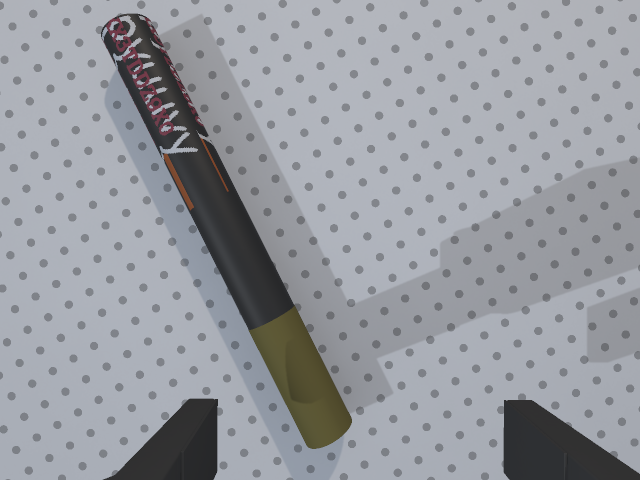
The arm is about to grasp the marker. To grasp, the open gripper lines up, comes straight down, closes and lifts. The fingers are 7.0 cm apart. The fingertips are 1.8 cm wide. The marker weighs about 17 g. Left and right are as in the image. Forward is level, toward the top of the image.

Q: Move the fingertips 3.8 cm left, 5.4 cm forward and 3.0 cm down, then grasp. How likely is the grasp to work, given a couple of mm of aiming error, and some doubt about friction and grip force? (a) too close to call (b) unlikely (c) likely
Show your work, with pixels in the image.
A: Open fingertips: [122, 220] and [340, 220]
Their height above the table: 0.5 cm
Way in: clear.
The fingers overlap it by 1.1 cm from their tips.
Width at the pads: 2.5 cm
Once gripped, the pads press on it head-on.
Weight: about 17 g
Center of mass: [229, 232], 0.5 cm horizontally from the middle of where it's gripped
The pads can hold that.
Answer: c
